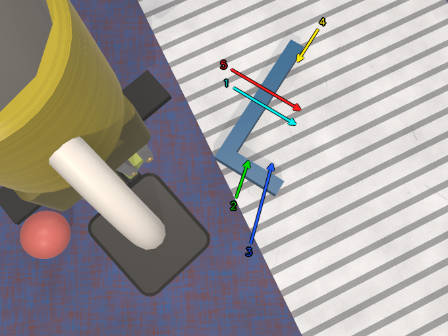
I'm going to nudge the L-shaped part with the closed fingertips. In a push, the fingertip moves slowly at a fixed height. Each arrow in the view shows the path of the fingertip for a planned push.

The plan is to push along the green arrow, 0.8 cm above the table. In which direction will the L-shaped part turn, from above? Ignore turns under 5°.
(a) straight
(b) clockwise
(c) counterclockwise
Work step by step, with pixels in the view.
The push goes from (236, 197) to (248, 161).
In the view, it goes mostly up.
The center of mass is at (258, 121).
The push's line passes through the center of mass.
Pushing up, through the center of mass, slides it with almost no turn.
Answer: a
